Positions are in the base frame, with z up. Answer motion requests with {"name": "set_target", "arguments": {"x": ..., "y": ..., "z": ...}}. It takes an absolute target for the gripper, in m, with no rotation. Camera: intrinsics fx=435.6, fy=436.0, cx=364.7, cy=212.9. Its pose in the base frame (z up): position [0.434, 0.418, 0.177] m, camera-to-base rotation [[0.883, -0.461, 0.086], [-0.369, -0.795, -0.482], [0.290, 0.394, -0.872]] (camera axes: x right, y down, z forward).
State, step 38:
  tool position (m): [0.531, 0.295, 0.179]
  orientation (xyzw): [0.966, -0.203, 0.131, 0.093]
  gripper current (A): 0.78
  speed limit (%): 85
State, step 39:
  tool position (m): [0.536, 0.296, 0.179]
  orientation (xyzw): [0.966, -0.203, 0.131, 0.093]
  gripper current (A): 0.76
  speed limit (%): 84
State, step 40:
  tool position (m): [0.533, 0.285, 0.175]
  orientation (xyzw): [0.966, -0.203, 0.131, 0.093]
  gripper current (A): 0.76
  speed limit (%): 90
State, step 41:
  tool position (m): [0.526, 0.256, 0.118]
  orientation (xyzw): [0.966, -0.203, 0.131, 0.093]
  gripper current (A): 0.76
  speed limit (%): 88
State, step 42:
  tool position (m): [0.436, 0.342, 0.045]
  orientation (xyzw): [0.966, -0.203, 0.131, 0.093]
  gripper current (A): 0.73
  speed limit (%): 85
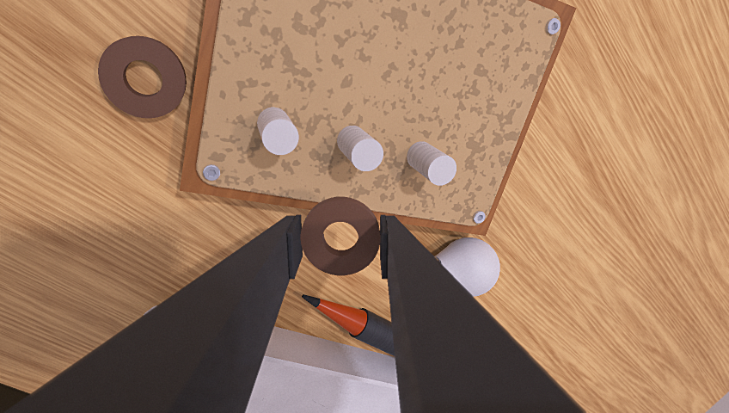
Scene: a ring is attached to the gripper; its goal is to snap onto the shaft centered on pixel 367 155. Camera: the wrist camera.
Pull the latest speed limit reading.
85%
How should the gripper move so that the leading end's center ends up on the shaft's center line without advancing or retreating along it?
{"name": "set_target", "arguments": {"x": 0.457, "y": 0.361, "z": 0.045}}
